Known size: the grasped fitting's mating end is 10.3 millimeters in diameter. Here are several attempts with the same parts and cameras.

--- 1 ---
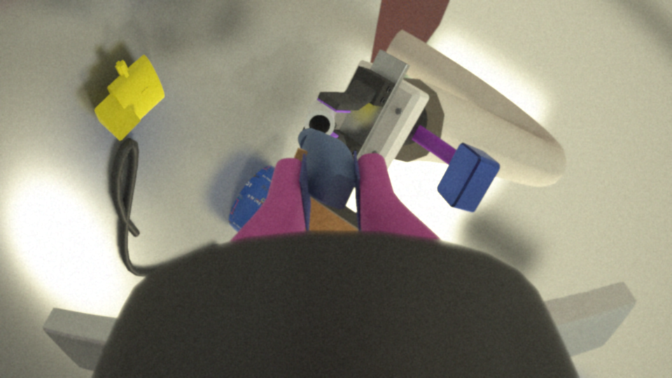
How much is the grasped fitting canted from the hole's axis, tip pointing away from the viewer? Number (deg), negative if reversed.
12
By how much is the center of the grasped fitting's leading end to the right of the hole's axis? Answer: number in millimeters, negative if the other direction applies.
-4.3

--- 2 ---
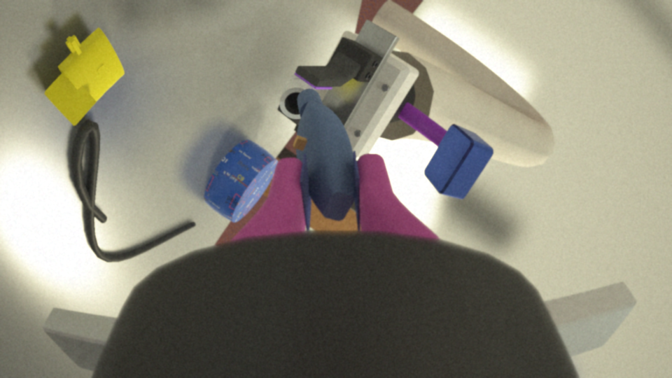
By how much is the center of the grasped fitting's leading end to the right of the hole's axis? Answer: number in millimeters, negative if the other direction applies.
5.3

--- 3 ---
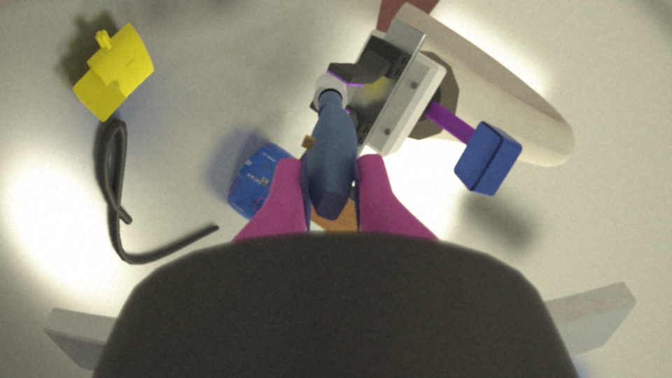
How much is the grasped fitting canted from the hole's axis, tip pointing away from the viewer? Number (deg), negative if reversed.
0
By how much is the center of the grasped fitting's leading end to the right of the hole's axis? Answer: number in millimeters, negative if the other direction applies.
0.0

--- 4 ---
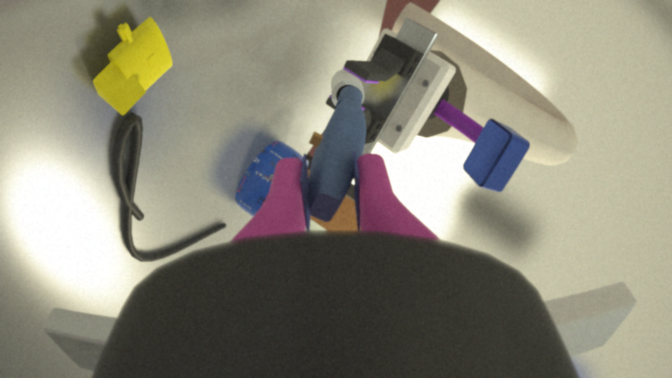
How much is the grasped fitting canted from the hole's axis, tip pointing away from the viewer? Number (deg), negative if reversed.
-1
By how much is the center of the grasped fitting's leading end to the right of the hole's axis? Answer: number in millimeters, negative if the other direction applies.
1.4

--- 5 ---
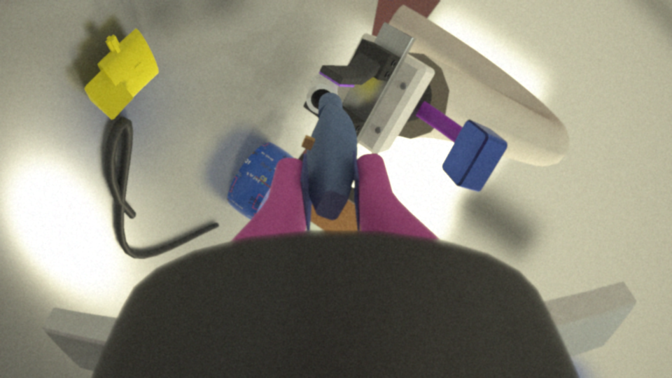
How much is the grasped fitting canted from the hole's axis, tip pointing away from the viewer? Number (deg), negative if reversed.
0
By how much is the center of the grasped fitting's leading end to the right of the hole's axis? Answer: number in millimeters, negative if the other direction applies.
4.0
